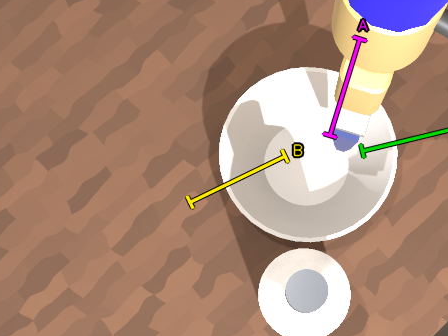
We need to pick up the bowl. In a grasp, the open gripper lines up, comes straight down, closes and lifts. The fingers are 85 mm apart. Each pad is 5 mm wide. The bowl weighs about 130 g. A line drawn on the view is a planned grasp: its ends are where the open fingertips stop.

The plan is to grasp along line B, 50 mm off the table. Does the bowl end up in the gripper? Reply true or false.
false
